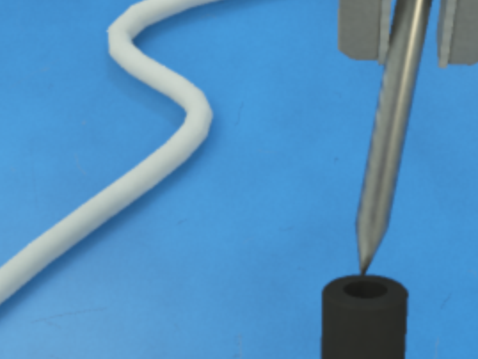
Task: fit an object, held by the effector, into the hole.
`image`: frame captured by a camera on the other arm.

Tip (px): (362, 274)
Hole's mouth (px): (365, 289)
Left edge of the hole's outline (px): (343, 288)
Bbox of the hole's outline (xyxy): [343, 280, 387, 298]
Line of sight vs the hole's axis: 67 deg
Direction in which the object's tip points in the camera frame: [-0.20, 0.96, 0.19]
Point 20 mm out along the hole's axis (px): (370, 139)
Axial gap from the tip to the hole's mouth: 1.6 mm
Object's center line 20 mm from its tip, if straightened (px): (367, 124)
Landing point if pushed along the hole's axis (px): (362, 285)

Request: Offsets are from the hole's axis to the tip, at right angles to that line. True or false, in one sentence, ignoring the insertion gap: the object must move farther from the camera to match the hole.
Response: False, it must not move farther from the camera.

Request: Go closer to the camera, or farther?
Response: Closer.

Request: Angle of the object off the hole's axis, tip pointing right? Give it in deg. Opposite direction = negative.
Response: -9

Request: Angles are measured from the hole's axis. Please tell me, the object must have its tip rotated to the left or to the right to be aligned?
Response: To the right.

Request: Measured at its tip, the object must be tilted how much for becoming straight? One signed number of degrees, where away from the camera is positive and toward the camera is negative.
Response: +7°

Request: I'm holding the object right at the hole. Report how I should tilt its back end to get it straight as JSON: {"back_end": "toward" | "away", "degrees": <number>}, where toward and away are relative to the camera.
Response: {"back_end": "toward", "degrees": 7}
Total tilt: 11 deg
